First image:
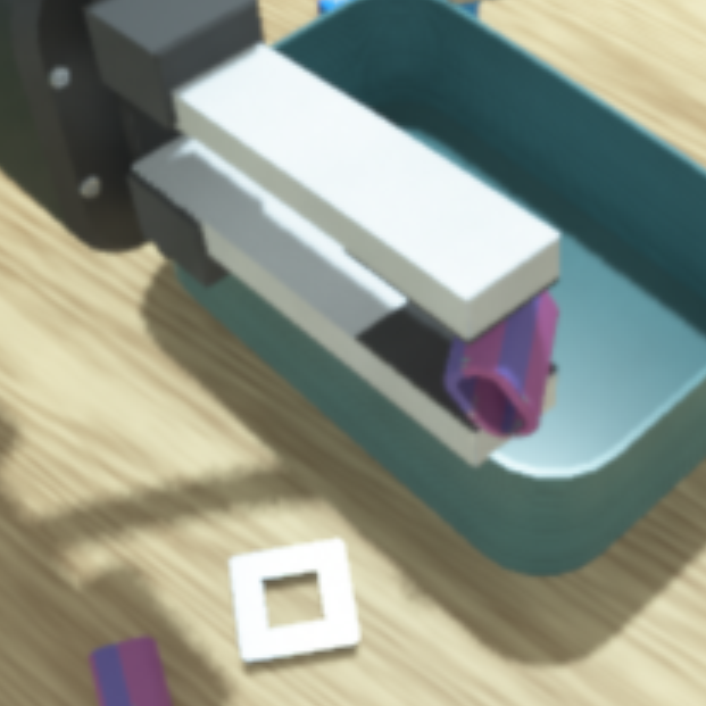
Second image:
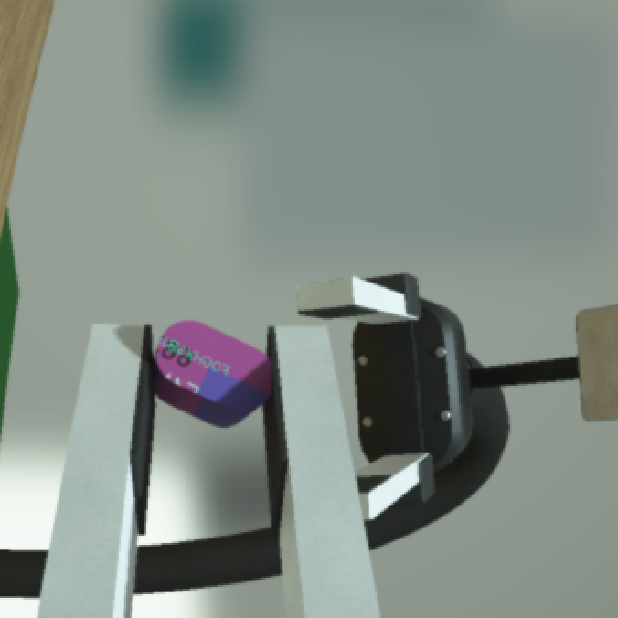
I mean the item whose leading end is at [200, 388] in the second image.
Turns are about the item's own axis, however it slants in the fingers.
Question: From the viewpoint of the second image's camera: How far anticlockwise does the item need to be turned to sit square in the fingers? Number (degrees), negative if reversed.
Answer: 24

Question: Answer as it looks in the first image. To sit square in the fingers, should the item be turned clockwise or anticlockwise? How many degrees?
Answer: Clockwise, 24°

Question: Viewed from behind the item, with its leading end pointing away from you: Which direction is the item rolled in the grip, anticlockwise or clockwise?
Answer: Clockwise

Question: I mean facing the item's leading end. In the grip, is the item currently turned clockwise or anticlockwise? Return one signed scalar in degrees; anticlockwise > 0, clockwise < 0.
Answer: 24

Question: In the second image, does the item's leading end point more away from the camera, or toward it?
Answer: Away
